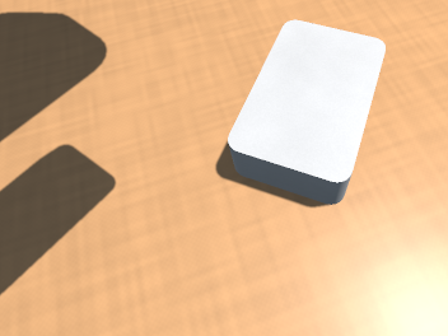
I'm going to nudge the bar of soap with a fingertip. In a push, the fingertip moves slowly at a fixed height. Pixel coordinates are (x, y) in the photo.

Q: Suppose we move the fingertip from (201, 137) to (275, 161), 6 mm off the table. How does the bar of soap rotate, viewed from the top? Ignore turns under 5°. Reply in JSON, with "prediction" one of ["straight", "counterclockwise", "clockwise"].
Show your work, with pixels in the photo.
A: In the photo, it goes mostly right.
The center of mass is at (311, 104). Projected to the push's height, it's at (310, 111).
The push's line passes below the center of mass.
Pushing right, below the center of mass, turns it counterclockwise.
Answer: {"prediction": "counterclockwise"}
